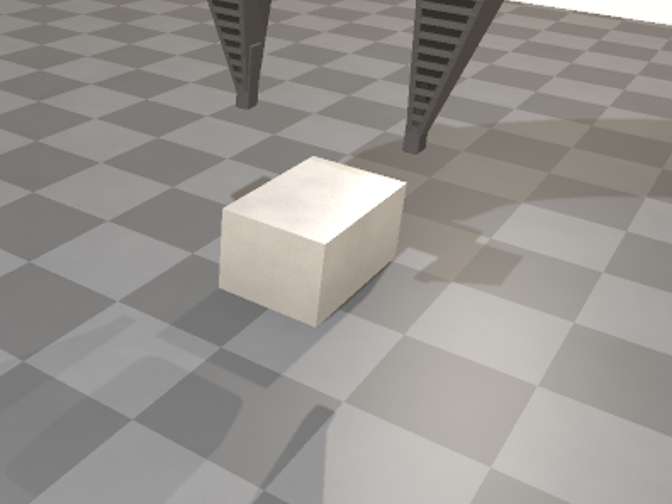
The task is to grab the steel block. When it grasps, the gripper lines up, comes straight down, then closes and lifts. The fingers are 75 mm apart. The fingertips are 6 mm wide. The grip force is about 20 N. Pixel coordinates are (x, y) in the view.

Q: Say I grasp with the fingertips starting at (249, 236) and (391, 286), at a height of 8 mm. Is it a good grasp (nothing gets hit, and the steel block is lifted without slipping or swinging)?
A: Yes
